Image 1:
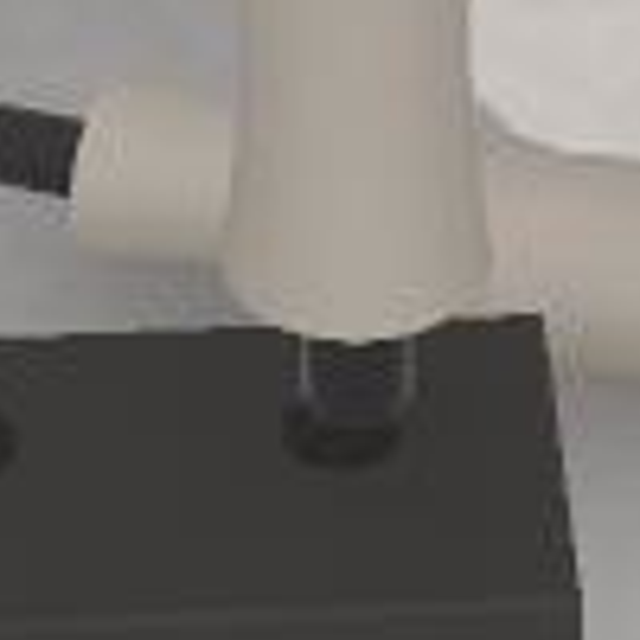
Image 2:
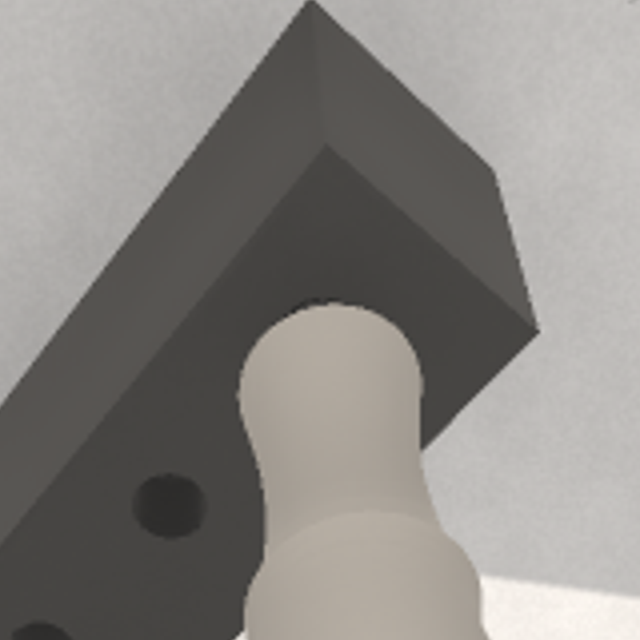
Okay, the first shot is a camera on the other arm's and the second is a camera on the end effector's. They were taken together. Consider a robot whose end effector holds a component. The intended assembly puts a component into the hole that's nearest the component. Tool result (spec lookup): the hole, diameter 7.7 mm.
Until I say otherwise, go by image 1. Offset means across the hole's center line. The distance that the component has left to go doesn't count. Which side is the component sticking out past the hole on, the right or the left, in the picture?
right
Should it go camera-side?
Yes.
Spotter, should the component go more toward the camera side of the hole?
Yes
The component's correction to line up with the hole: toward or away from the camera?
Toward
